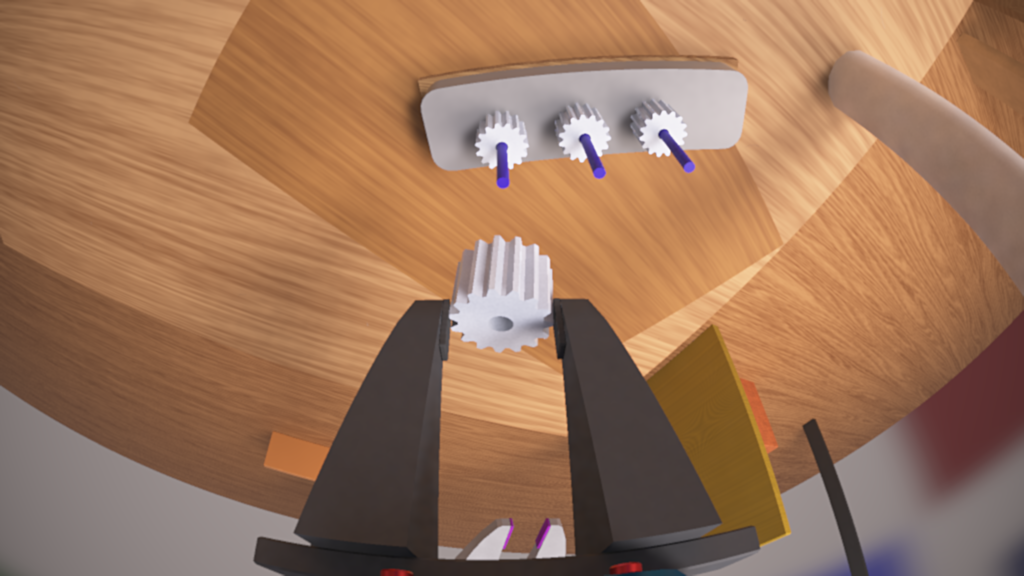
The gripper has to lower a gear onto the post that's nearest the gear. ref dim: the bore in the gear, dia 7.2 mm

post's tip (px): [503, 183]
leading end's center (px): [504, 270]
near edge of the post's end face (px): [502, 177]
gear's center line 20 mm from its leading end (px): [500, 322]
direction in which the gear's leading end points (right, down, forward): [0.04, -0.75, 0.66]
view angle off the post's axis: 30°
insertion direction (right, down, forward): [-0.03, -0.69, 0.72]
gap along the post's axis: 77.8 mm
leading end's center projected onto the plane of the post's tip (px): [501, 157]
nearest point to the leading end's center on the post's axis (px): [507, 301]

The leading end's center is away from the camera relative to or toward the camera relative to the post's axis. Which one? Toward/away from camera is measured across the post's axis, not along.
toward

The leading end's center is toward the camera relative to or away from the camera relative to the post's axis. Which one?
toward

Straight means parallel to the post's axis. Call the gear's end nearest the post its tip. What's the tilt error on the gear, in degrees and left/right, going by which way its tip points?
4° right

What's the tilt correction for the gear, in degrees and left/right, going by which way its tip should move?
4° left

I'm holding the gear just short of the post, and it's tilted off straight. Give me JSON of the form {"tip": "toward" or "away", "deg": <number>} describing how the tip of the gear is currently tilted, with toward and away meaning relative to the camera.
{"tip": "toward", "deg": 4}

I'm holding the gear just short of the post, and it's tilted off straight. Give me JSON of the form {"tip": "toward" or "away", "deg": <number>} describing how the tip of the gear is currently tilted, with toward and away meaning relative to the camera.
{"tip": "toward", "deg": 4}
